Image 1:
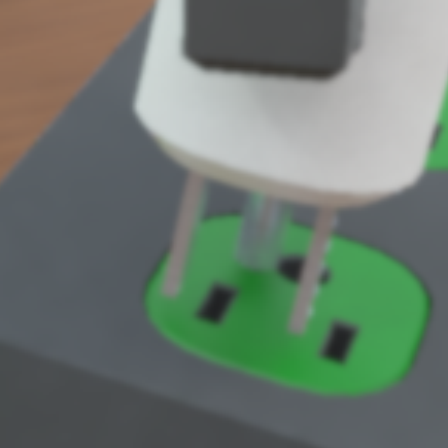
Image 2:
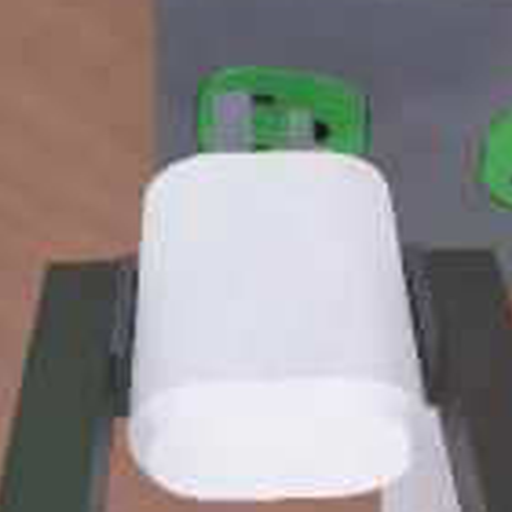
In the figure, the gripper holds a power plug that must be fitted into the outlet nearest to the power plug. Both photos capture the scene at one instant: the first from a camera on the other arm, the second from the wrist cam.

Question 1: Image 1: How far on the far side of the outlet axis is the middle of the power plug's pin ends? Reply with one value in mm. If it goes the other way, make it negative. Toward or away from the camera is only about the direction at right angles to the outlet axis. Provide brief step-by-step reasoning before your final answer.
Image 1: leading end at (245, 285), outlet at (289, 296)
Image 2: leading end at (262, 117), outlet at (280, 128)
Let g be the gap along the axis, d the offset away from image 1's camera, and s the offset to the right in image 1
s ≈ -4.7 mm
In image 1 it looks 0.1 mm out along the axis: 0.85 g + 0.53 d + 0.01 s = 0.1
In image 2 it looks -3.3 mm across the axis (right is positive): 0.99 d + 0.14 s = -3.3
Solving: g = 1.8 mm, d = -2.7 mm
Final answer: -2.7

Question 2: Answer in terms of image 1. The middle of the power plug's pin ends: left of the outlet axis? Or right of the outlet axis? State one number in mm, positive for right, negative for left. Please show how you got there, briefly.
Leading end at (245, 285), outlet at (289, 296)
Gap along the axis ≈ 1.8 mm
Pushed straight in, it lands at (241, 299)
Its miss has a component of 46.2 px left
Scale that way ≈ 9.9 px/mm
Offset = 46.2 / 9.9 = 4.7 mm
Final answer: -4.7

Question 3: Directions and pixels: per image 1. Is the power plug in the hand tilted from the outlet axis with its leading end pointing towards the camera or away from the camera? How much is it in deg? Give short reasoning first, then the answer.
If it were straight, the power plug would be seen about 58° from end-on
It's seen about 66° from end-on
Its tail end leans 66 - 58 = 8° away from the camera, so its leading end points towards the camera
Final answer: 8 degrees towards

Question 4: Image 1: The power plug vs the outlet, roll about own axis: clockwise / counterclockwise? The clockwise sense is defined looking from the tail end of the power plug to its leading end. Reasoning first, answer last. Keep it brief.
Across its leading end, its midline runs from (177, 265) to (313, 304)
Matched to the outlet, that would run from (178, 264) to (312, 306)
So it's rolled about 4° counterclockwise
Final answer: Counterclockwise
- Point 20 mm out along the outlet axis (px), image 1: (330, 126)
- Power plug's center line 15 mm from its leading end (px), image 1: (279, 149)
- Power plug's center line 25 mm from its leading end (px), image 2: (268, 244)
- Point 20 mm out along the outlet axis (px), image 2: (270, 224)
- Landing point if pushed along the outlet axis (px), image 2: (263, 109)

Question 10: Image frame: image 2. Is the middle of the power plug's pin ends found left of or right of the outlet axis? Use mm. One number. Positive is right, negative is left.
-3.3
